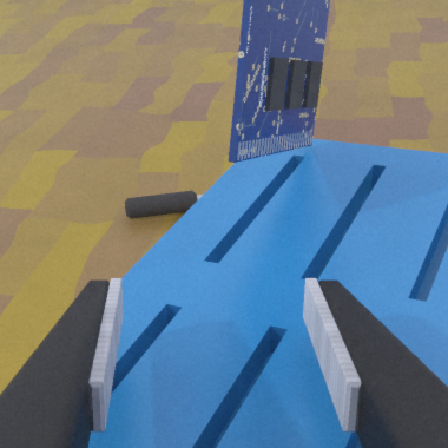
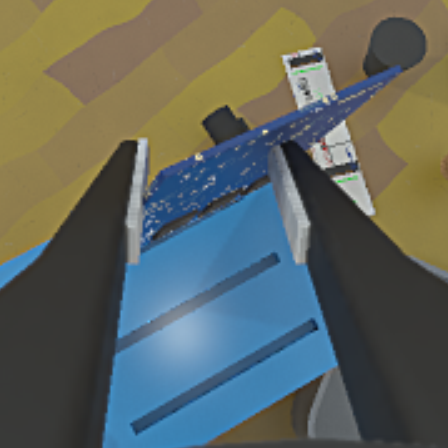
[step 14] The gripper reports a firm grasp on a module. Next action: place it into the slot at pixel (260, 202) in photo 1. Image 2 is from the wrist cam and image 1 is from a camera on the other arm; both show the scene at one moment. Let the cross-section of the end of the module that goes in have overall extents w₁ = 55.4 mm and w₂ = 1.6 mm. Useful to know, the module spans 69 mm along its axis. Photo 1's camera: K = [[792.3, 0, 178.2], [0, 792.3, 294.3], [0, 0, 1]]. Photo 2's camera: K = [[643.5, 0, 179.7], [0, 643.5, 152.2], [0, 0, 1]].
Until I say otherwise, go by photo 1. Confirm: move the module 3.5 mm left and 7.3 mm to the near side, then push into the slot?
Not yet. Swing the module's back end 6.6° left and 16.8° to the near side, pivoting on its bottom. Then make that move, and slide it straight in.

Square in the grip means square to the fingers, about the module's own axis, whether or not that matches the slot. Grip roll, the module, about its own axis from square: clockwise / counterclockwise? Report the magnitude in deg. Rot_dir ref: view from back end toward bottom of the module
30.0° counterclockwise
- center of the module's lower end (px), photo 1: (275, 152)
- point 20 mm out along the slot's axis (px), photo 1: (259, 119)
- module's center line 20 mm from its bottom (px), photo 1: (285, 63)
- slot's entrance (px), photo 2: (155, 240)
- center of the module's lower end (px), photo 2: (181, 224)
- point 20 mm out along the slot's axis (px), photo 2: (153, 230)
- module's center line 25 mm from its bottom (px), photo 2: (212, 194)
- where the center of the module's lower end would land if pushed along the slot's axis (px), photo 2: (181, 229)
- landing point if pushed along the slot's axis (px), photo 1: (275, 188)
